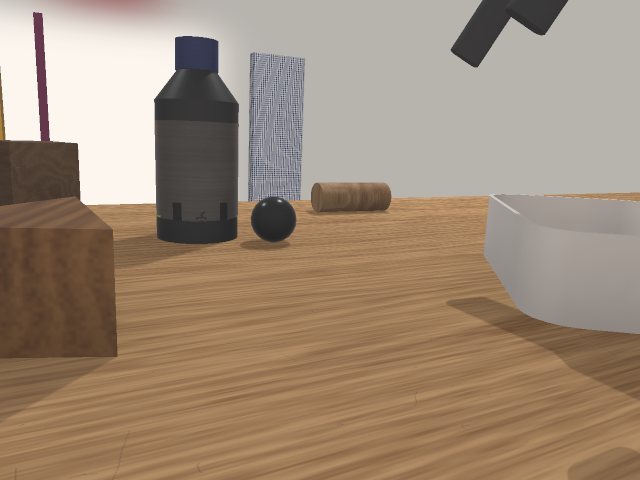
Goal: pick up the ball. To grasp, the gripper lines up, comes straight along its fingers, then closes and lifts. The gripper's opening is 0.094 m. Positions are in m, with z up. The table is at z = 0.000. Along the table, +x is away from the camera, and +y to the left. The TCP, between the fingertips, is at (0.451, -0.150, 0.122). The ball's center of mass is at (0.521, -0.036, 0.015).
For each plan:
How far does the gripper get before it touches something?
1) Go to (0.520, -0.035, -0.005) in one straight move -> About 0.171 m
